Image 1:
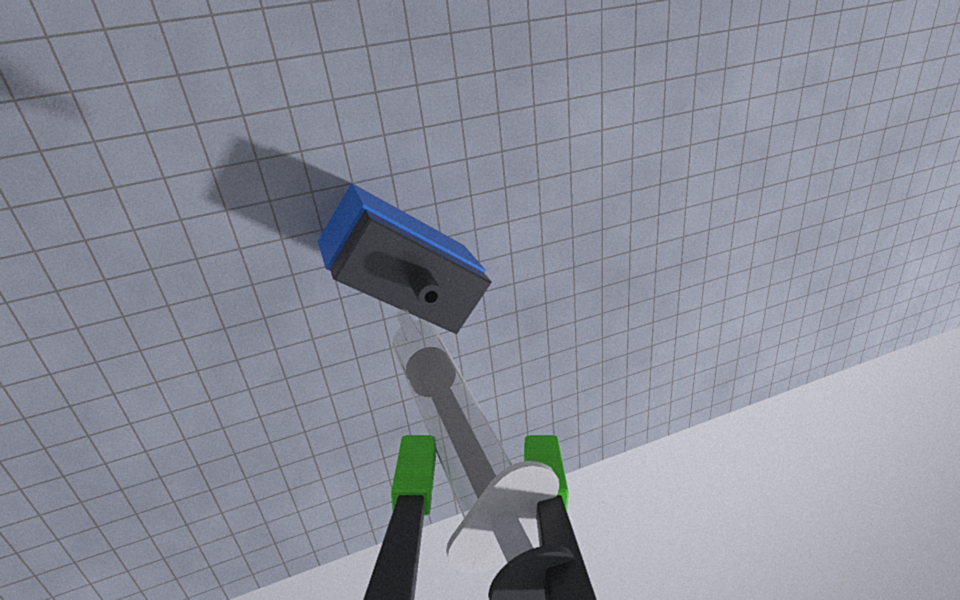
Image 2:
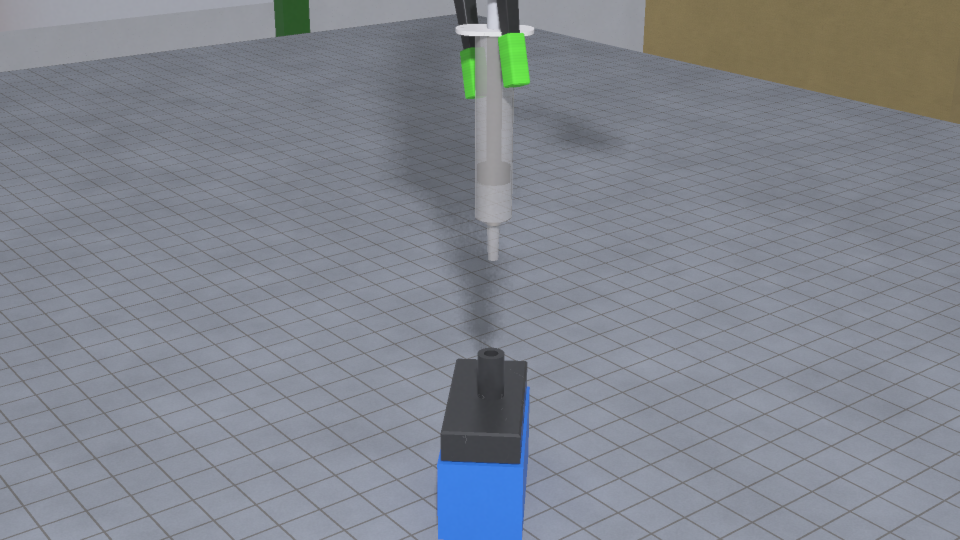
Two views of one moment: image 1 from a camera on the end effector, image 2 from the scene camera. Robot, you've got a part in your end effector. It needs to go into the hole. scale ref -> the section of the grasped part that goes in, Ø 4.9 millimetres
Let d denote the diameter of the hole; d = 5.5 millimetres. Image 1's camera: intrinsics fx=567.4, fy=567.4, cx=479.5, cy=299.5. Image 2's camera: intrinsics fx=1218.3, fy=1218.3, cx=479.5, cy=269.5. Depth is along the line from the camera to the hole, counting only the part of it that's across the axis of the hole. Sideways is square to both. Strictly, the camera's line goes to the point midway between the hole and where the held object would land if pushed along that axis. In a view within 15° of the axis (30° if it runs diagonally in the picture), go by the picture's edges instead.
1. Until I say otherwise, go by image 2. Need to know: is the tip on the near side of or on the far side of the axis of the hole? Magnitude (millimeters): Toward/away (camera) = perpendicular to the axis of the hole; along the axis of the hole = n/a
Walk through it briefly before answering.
Image 2: tip at [493, 259], hole at [491, 353]
Image 1: tip at [402, 314], hole at [431, 296]
Let g be the gap along the axis, d the offset away from image 2's camera, and s the offset to the right in image 2
s ≈ 0.5 mm
In image 2 it looks 36.2 mm out along the axis: 0.9 g + 0.43 d = 36.2
In image 1 it looks 0.0 mm out along the axis: 0.51 g - 0.72 d - 0.47 s = 0.0
Solving: g = 30.2 mm, d = 21.0 mm
Answer: 21.0 mm to the far side
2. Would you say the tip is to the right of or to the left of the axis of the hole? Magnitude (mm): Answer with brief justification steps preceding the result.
Tip at [493, 259], hole at [491, 353]
Gap along the axis ≈ 30.1 mm
Pushed straight in, it lands at [492, 330]
Its miss has a component of 1.2 px right
Scale that way ≈ 2.59 px/mm
Offset = 1.2 / 2.59 = 0.5 mm
Answer: 0.5 mm right
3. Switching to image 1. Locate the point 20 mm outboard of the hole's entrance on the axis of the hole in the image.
[446, 321]
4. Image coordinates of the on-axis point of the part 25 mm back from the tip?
[421, 354]
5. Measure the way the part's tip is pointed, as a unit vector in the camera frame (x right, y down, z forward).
[-0.34, -0.44, 0.83]
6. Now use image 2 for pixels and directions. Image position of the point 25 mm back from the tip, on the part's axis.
[493, 197]
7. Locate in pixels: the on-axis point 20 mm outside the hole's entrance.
[491, 304]
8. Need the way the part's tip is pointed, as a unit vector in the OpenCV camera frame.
[0.00, 0.93, 0.37]
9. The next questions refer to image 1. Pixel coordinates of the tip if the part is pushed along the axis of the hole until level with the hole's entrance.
[384, 277]
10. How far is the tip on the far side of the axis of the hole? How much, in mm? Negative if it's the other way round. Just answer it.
-17.3
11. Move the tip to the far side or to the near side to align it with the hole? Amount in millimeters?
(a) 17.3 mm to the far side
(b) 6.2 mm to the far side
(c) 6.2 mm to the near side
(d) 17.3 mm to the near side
a
